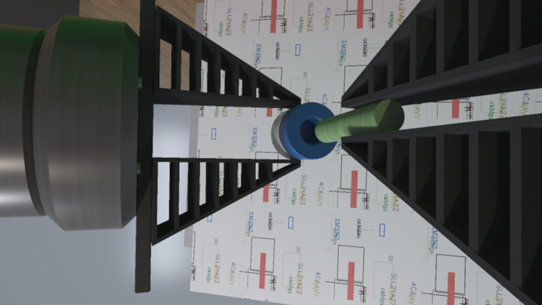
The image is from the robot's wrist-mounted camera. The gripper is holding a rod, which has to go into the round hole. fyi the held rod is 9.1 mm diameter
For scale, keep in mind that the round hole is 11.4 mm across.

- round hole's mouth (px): (313, 130)
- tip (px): (326, 130)
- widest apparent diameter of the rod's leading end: 24 px
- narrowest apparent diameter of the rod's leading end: 22 px
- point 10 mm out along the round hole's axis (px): (323, 128)
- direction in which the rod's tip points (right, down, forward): [-0.22, 0.03, 0.97]
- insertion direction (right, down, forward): [-0.28, 0.03, 0.96]
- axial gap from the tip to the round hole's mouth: 20.4 mm
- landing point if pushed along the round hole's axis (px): (305, 134)
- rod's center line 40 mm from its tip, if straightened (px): (387, 119)
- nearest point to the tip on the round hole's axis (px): (334, 126)

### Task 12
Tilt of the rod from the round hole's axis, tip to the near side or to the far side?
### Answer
far side

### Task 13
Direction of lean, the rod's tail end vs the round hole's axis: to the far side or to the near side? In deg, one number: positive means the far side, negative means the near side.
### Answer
-3.5

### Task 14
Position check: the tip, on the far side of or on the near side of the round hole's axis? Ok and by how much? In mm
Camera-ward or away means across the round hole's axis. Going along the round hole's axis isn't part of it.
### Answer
near side, 3.9 mm

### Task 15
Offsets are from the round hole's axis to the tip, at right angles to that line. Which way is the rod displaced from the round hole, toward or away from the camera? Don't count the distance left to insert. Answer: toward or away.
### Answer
toward
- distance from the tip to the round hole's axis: 4.1 mm
